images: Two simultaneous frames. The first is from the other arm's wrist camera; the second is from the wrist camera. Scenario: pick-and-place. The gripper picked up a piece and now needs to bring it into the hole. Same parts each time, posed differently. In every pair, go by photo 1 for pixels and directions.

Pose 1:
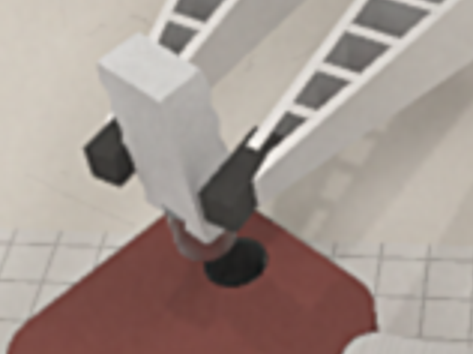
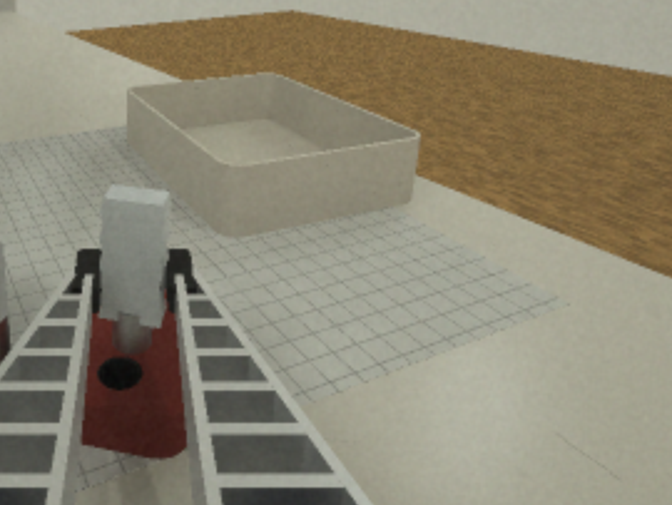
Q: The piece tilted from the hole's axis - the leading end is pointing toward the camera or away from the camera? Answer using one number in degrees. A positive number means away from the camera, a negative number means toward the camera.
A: 0

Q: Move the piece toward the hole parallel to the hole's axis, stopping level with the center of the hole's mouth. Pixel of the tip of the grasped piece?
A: (214, 265)

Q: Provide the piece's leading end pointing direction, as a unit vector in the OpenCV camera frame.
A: [0.09, 0.68, 0.73]

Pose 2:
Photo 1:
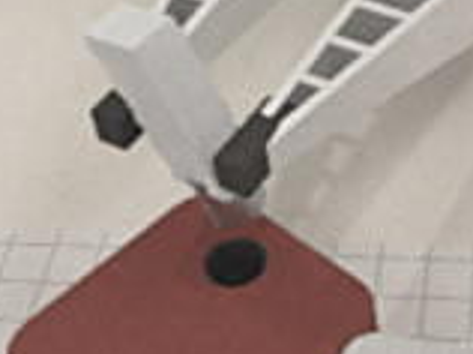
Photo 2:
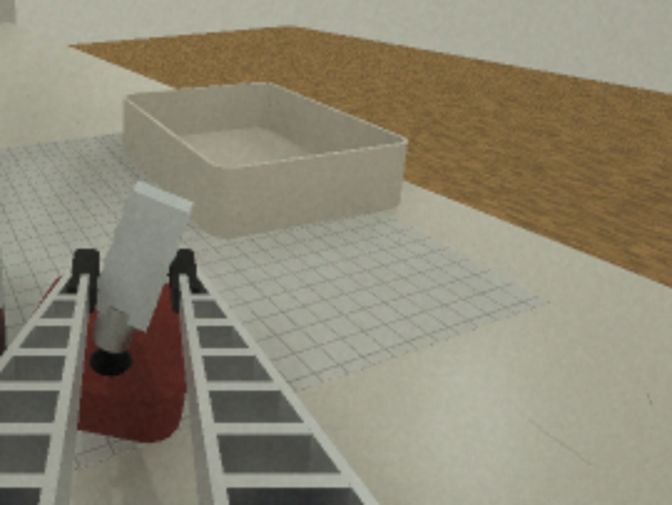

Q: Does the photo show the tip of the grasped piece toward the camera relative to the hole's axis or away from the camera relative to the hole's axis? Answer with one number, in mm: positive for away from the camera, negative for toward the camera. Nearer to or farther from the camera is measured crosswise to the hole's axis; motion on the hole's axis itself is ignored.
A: 3.8

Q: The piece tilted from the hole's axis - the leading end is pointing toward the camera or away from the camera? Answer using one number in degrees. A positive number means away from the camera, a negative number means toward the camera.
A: -11

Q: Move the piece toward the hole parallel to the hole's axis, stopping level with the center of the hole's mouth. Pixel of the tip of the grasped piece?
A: (249, 245)

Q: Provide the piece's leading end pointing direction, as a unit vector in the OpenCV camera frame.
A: [0.35, 0.72, 0.60]
